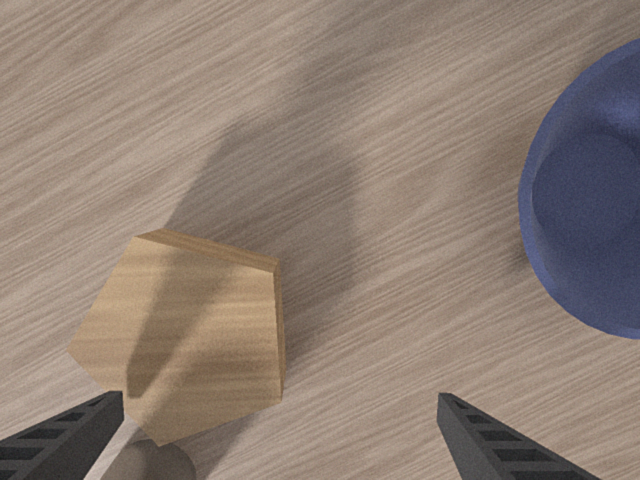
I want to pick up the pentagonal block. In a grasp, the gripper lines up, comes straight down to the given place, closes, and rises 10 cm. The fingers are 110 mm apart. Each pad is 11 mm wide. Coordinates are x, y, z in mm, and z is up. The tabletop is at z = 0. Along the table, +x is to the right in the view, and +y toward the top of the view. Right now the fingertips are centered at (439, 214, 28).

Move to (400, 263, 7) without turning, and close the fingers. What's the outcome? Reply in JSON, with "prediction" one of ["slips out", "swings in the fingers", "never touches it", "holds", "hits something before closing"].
{"prediction": "holds"}

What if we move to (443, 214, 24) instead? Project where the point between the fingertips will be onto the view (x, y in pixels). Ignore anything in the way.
(294, 399)

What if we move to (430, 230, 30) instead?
(253, 366)

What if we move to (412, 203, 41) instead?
(195, 461)
